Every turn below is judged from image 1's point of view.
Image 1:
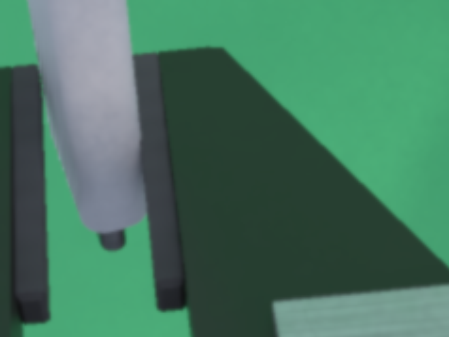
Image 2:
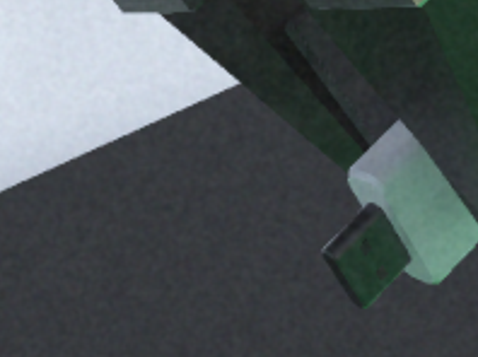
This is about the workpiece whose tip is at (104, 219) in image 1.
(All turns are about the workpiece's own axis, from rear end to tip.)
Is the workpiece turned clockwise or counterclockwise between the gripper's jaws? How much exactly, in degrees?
Counterclockwise, 12 degrees
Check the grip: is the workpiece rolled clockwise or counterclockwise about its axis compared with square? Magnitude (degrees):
Counterclockwise, 12 degrees
